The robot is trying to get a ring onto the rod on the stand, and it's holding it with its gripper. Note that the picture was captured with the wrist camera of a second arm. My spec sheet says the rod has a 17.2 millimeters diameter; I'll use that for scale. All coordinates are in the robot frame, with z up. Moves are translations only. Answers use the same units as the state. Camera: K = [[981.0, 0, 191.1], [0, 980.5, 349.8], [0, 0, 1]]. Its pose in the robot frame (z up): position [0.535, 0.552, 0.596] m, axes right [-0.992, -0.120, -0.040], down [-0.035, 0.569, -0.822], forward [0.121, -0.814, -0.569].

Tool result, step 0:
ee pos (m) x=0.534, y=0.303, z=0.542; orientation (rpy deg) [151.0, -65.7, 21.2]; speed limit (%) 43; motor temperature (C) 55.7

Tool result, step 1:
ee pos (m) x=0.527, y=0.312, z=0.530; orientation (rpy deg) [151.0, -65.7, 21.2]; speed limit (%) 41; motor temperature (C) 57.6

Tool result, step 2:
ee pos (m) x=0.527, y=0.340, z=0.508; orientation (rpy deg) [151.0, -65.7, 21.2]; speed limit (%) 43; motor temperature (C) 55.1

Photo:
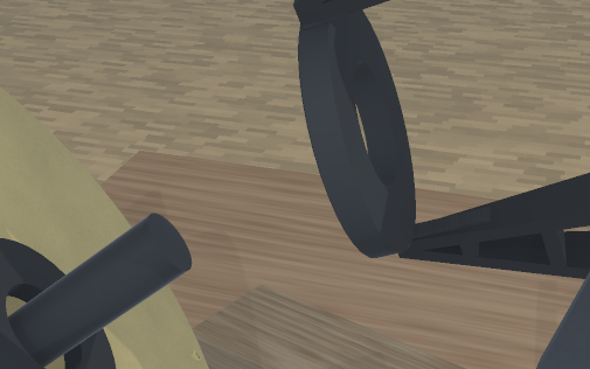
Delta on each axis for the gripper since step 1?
x=0.000, y=0.028, z=-0.022
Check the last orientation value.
[151.0, -65.7, 21.2]
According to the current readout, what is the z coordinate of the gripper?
0.508
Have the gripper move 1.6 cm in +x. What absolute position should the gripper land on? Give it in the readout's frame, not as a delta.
x=0.543, y=0.340, z=0.508
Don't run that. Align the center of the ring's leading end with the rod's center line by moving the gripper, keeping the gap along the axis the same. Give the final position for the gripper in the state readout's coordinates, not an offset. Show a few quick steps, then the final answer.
Now at x=0.527, y=0.340, z=0.508
Move by x=0.001, y=-0.006, z=0.001
x: 0.527 + 0.001 = 0.528
y: 0.340 - 0.006 = 0.334
z: 0.508 + 0.001 = 0.509
=> x=0.528, y=0.334, z=0.509
